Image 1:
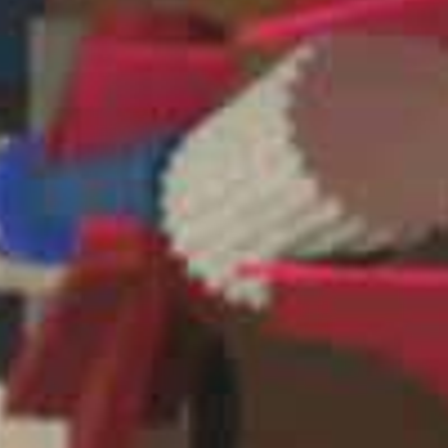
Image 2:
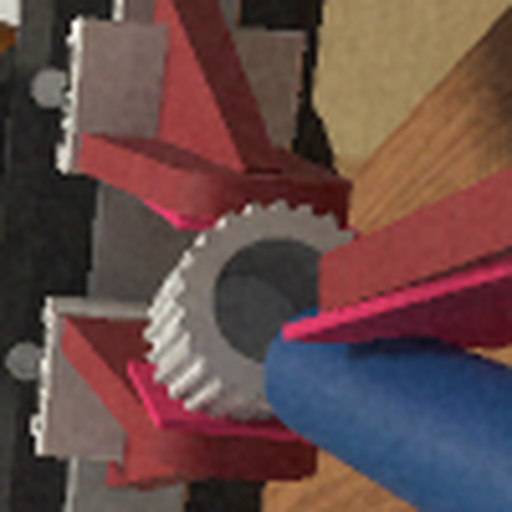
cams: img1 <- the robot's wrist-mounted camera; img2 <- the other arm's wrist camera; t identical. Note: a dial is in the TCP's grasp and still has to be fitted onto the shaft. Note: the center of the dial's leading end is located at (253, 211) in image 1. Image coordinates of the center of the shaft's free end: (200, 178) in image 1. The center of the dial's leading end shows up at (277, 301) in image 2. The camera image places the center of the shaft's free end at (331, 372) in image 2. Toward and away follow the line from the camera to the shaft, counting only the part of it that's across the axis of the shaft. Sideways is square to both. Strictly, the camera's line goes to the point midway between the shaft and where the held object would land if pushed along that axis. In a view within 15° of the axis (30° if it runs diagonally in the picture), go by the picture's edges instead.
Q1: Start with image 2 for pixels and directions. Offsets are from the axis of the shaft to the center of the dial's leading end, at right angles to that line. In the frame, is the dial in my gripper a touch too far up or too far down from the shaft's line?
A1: up

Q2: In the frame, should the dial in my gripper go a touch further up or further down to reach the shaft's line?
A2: down

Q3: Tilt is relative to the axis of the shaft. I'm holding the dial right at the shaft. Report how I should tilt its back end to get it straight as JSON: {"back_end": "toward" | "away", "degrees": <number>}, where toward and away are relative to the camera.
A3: {"back_end": "toward", "degrees": 12}

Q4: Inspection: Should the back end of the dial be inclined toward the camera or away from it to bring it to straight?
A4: The back end should be inclined 12° toward the camera.

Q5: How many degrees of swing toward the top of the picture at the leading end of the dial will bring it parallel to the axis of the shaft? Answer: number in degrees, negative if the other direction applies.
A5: -11

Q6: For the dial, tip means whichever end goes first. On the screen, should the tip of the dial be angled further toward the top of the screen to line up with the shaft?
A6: No
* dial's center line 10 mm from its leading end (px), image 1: (317, 171)
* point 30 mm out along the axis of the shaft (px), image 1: (329, 160)
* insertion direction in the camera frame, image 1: [-0.04, 0.04, 1.00]
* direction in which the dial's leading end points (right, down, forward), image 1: [-0.18, 0.29, 0.94]
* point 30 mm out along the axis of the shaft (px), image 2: (214, 314)
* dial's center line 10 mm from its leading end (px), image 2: (254, 320)
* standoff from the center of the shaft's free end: 14.0 mm
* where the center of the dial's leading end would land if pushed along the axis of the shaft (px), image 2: (338, 327)
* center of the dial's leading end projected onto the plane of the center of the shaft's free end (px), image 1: (201, 214)

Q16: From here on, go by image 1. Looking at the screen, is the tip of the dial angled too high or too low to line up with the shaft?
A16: Too low

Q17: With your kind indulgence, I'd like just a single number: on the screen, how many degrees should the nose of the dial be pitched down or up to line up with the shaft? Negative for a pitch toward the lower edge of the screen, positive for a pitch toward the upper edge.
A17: +14°
